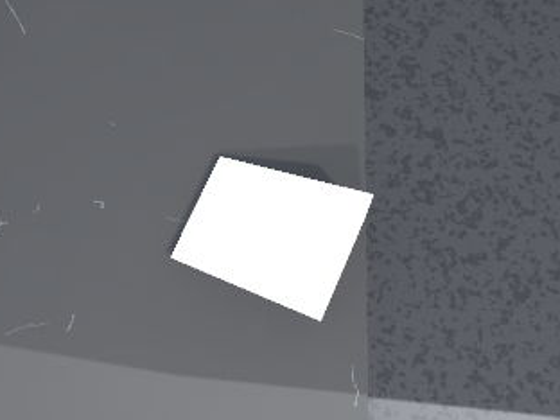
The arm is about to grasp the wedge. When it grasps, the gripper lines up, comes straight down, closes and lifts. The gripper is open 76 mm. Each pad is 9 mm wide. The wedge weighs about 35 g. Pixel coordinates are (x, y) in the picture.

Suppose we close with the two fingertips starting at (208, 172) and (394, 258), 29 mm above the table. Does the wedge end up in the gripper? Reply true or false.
false
